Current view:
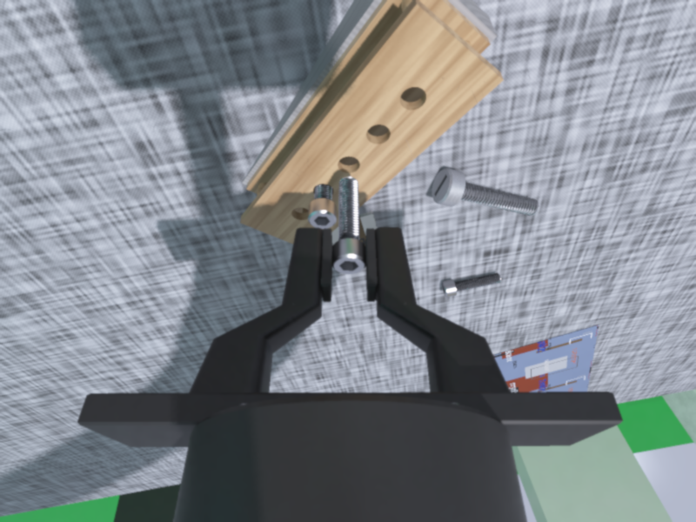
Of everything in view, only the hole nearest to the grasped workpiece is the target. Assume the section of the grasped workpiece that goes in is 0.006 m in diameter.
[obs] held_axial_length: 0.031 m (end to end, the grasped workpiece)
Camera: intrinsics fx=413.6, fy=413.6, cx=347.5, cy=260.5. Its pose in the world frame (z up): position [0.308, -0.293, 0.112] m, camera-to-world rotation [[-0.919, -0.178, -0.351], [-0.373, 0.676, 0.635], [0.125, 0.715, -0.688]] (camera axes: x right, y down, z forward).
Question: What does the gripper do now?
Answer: It's lined up and straight, so slide it straight in.
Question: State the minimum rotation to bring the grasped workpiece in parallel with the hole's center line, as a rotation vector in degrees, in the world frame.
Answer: [0, 0, 0]
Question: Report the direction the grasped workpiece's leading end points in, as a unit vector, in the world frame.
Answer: [-0.05, -0.20, -0.98]
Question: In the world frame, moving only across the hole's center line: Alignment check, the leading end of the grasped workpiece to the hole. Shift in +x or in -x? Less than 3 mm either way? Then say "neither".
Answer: neither
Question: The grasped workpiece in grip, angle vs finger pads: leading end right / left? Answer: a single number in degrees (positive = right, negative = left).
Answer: 0
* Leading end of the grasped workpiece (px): (348, 183)
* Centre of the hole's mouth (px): (348, 164)
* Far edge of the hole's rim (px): (348, 173)
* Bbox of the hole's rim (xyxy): [337, 156, 360, 173]
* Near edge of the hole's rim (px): (348, 156)
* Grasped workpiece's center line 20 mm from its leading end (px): (348, 234)
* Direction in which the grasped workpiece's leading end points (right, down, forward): [0.00, -0.83, 0.56]
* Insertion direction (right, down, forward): [0.00, -0.83, 0.56]
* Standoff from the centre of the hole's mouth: 8.1 mm
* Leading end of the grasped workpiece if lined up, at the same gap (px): (348, 183)
